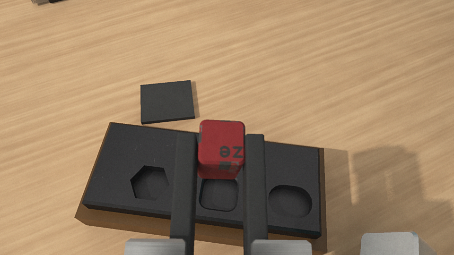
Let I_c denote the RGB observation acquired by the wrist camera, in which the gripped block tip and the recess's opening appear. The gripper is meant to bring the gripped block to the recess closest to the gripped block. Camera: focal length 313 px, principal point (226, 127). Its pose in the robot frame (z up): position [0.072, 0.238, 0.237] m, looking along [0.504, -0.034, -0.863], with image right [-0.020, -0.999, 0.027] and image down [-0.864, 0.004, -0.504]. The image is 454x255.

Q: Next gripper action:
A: Swing the gripped block's tail end 3.8° left and 8.8° farther from the camera, pivoting on its lower end. Roll it 7.2° clockwise, as seen from its tail end. Shift the gripped block 10.2 mm farther from the camera. Then guide it straight in.
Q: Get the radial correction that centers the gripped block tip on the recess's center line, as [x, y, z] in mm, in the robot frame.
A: [10.2, -1.1, 0.0]
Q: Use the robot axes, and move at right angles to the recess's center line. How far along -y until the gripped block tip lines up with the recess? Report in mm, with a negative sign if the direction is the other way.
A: 1.1
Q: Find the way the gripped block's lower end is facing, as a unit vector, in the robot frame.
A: [0.15, 0.06, -0.99]
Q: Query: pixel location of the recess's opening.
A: (219, 191)
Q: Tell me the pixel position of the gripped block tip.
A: (217, 160)
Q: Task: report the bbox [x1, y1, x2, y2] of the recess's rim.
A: [199, 173, 238, 211]
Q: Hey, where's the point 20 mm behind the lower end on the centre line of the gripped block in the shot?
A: (221, 144)
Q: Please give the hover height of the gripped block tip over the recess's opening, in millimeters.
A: 69.4 mm
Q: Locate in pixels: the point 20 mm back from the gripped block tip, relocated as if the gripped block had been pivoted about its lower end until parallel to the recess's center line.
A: (217, 136)
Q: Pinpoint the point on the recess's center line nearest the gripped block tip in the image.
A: (220, 138)
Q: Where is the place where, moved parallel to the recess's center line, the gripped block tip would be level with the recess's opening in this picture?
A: (217, 208)
